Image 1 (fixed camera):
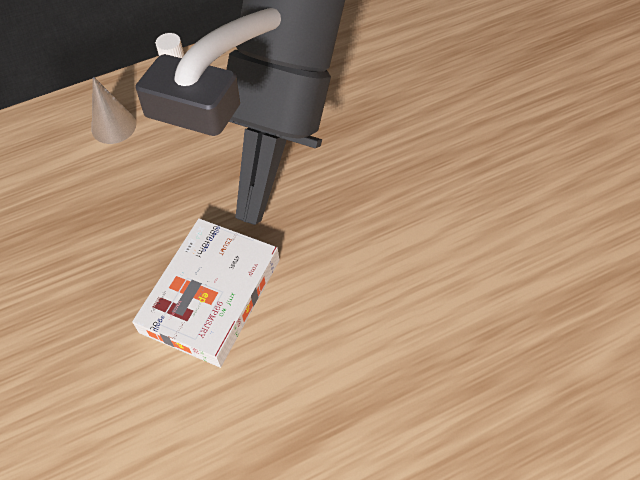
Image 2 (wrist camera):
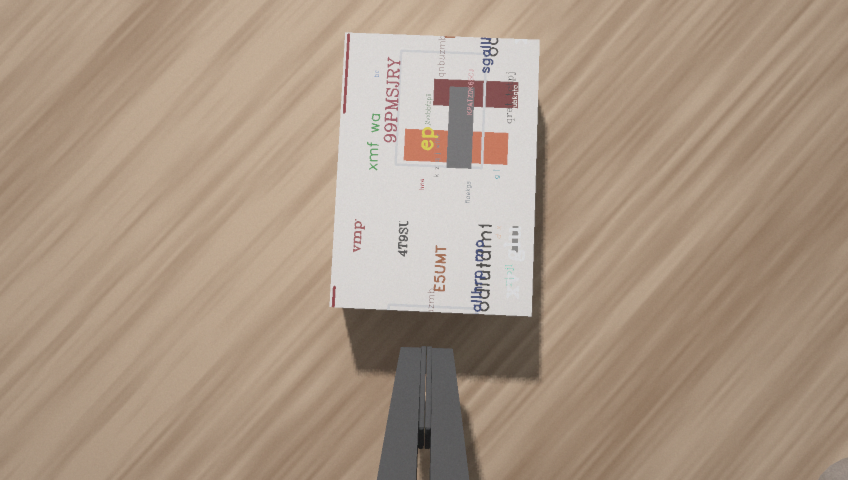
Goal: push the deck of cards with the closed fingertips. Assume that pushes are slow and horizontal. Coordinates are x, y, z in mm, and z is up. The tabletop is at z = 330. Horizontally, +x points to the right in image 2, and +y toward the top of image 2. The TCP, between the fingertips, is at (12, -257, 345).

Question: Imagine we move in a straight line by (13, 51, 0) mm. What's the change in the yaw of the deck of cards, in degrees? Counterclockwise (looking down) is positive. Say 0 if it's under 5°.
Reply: 8

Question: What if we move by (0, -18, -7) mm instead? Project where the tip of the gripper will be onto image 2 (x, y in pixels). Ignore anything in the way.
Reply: (426, 403)

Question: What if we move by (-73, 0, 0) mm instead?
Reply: (219, 356)

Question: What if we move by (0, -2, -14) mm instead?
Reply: (426, 355)

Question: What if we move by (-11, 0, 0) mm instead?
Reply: (395, 356)
